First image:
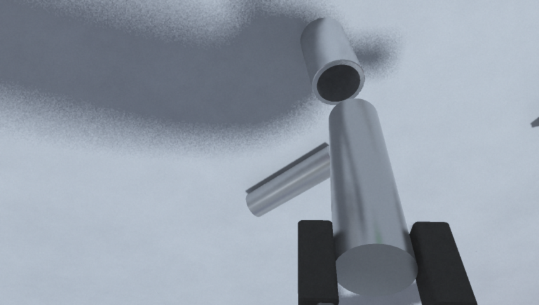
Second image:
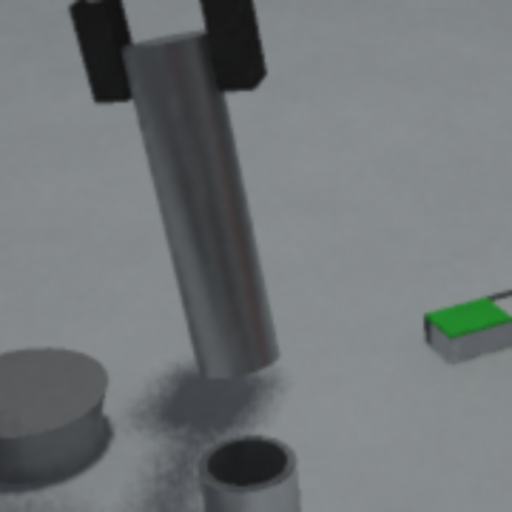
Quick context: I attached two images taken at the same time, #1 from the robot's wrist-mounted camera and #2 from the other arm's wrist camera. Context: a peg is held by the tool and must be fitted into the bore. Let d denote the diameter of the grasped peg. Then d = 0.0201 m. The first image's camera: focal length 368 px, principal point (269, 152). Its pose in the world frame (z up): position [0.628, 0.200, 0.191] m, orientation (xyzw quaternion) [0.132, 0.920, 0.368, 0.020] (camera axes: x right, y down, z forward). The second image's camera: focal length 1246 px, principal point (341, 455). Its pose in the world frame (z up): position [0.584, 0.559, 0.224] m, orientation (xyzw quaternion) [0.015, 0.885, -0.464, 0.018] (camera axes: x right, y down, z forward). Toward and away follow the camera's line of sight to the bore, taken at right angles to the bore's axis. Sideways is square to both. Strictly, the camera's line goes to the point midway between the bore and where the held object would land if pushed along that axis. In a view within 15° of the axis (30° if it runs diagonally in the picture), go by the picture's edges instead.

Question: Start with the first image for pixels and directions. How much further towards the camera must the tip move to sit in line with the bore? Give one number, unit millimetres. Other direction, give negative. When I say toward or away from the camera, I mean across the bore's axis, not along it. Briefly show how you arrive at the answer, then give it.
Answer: The first image: tip at (353, 120), bore at (338, 83)
The second image: tip at (239, 362), bore at (247, 462)
Let g be the gap along the axis, d the offset away from the first image's camera, and s the offset to the right in the first image
s ≈ 0.6 mm
In the first image it looks 16.1 mm out along the axis: 0.58 g + 0.82 d = 16.1
In the second image it looks 23.9 mm out along the axis: 0.82 g - 0.57 d + 0.02 s = 23.9
Solving: g = 28.7 mm, d = -0.7 mm
=> -0.7
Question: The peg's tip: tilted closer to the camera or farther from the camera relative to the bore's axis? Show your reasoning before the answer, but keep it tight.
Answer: Tip at (353, 120)
50 mm back along its center line: (365, 203)
If it were straight, that would be at (389, 219)
The difference has a component of 19.4 px closer to the camera
At about 1.92 px/mm, that's 19.4 / 1.92 = 10.1 mm
Its back end leans asin(10.1 / 50) = 12° that way, so its tip points farther from the camera
=> farther
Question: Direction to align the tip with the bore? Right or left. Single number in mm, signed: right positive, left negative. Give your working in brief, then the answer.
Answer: Tip at (353, 120), bore at (338, 83)
Gap along the axis ≈ 28.6 mm
Pushed straight in, it lands at (339, 82)
Its miss has a component of 1.3 px right
Scale that way ≈ 2.2 px/mm
Offset = 1.3 / 2.2 = 0.6 mm
=> -0.6
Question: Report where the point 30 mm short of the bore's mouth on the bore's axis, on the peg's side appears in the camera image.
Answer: (352, 123)
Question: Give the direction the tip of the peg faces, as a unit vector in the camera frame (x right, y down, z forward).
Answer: [0.12, -0.57, 0.82]
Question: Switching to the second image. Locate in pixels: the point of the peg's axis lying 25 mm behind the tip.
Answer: (216, 261)
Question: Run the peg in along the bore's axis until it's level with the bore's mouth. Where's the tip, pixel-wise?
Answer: (249, 460)
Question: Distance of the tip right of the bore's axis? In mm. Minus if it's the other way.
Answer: 0.6
